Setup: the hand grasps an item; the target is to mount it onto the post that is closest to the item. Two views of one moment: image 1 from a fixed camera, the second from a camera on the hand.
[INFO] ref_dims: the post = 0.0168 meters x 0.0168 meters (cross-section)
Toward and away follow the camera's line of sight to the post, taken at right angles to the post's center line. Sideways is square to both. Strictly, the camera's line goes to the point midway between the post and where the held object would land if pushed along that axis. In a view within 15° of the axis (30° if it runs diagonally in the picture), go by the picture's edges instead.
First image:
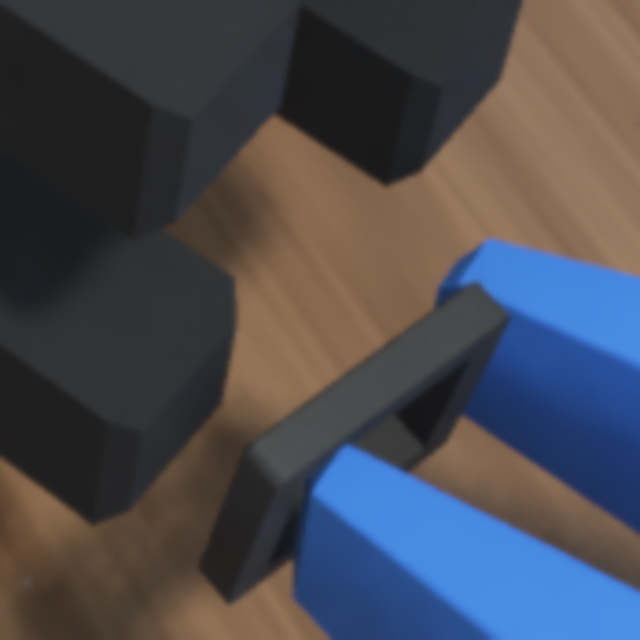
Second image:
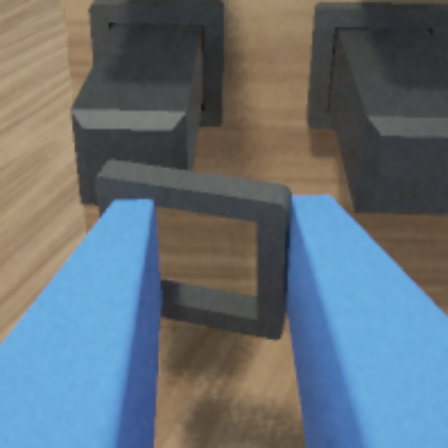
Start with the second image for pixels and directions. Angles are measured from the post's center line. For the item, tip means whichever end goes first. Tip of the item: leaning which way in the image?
Right
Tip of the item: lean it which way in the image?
Left
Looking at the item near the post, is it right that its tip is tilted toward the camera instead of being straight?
Yes
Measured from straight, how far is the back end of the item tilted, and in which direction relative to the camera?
8°, away from the camera
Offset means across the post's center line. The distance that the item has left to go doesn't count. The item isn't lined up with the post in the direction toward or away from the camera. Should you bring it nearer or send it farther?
Nearer
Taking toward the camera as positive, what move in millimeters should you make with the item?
4.7 mm
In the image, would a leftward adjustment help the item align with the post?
Yes
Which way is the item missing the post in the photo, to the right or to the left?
It's missing it to the right.
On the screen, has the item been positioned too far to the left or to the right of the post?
It has been positioned too far to the right.
